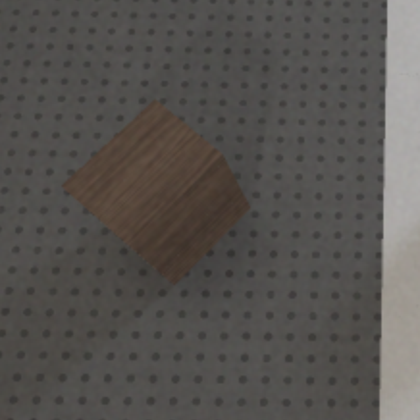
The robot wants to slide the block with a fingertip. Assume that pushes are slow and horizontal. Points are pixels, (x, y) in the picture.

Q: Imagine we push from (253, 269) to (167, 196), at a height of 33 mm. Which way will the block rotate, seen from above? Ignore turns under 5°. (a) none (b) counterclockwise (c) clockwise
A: a
